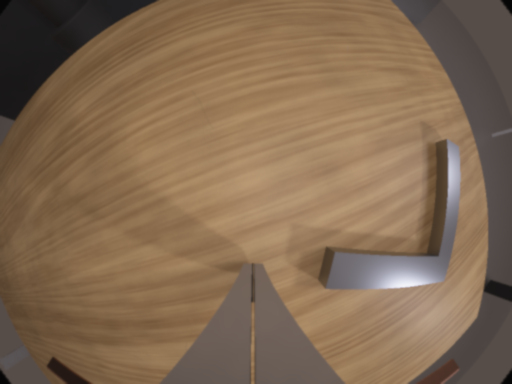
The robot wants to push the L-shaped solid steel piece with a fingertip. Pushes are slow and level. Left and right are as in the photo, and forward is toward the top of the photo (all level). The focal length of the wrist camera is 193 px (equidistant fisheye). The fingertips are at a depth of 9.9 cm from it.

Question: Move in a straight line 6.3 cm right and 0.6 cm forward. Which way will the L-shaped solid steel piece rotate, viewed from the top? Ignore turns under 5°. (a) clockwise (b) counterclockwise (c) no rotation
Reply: c

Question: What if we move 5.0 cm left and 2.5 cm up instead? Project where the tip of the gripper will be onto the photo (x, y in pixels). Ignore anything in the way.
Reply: (147, 282)

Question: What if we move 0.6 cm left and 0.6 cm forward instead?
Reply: (242, 261)
